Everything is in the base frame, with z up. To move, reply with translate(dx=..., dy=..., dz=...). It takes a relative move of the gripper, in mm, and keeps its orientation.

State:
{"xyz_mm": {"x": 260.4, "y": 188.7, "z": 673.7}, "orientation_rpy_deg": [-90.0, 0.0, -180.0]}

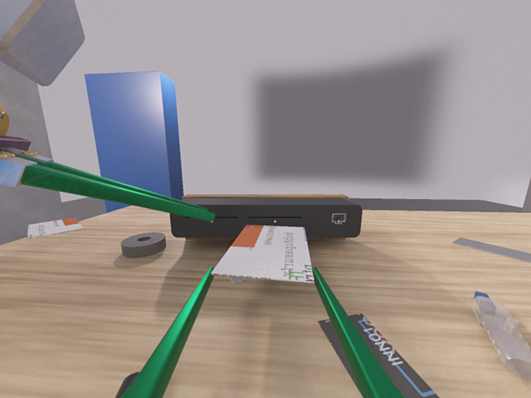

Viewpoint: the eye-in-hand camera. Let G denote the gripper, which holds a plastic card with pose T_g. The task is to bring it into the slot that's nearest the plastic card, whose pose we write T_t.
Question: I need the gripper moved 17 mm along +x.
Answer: translate(dx=17.0, dy=0.0, dz=0.0)
